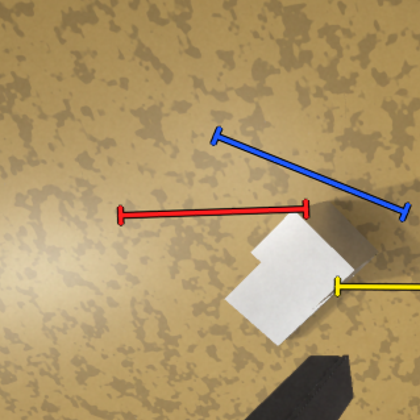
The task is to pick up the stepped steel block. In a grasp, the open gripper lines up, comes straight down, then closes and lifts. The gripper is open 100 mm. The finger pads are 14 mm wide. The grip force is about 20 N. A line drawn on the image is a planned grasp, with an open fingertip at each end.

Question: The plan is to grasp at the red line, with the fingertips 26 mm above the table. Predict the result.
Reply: A finger hits the stepped steel block on the way in.
